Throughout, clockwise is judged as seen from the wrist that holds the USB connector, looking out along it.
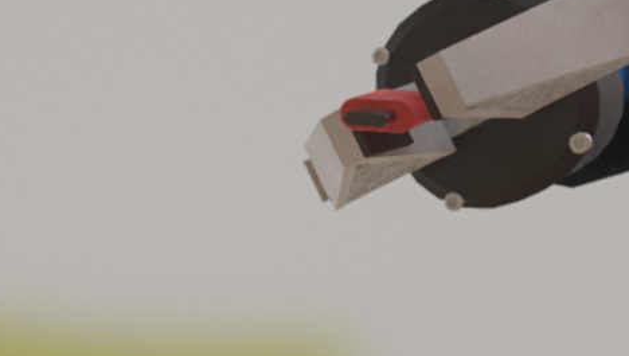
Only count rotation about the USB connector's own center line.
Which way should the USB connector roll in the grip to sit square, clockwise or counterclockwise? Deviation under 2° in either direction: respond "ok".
Clockwise
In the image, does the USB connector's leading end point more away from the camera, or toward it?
Toward
